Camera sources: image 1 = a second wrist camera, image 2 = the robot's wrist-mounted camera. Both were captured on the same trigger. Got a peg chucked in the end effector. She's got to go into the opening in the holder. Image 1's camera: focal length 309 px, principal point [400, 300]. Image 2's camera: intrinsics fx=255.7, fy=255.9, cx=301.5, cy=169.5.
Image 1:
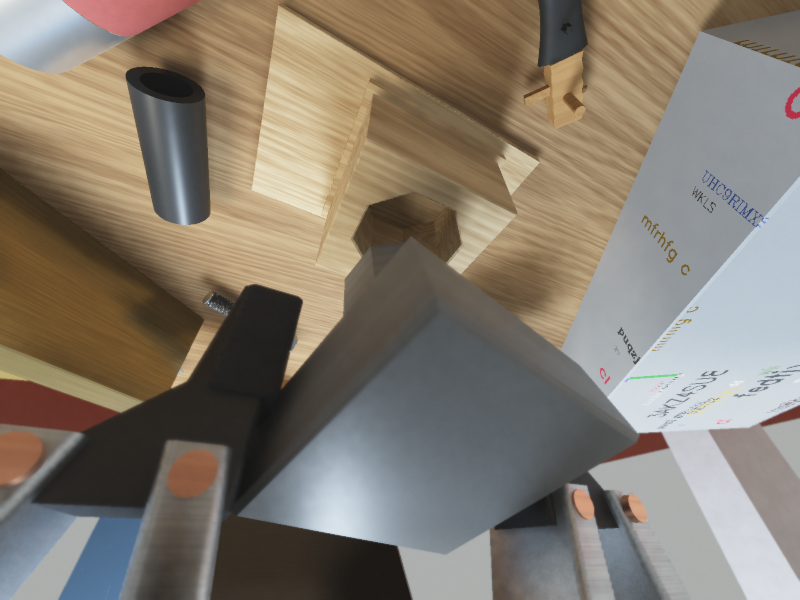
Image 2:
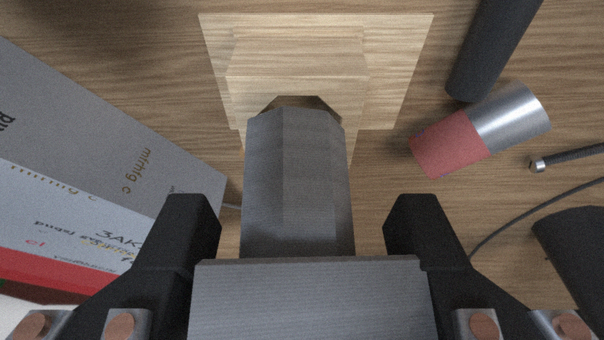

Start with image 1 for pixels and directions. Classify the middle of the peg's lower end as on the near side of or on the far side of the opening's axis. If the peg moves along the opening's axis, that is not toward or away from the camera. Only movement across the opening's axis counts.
far side
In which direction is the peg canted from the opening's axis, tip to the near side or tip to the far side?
far side
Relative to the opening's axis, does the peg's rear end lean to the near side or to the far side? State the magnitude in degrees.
18 deg to the near side
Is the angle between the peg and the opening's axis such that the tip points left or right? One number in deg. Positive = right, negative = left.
-8
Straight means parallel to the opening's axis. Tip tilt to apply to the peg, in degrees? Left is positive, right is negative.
-8°
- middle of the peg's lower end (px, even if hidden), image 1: [397, 287]
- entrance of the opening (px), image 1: [407, 242]
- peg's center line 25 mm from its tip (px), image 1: [411, 343]
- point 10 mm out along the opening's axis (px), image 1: [408, 266]
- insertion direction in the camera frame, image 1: [0.00, -0.77, 0.63]
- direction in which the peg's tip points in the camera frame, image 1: [-0.13, -0.54, 0.83]
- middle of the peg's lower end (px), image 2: [293, 131]
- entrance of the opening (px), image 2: [298, 131]
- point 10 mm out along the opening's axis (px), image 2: [298, 151]
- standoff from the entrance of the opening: 10.1 mm
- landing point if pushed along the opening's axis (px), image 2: [294, 111]
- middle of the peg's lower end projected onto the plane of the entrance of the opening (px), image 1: [398, 263]
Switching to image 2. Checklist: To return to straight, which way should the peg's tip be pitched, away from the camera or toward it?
The tip should be pitched 19° away from the camera.
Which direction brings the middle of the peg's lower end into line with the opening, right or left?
right
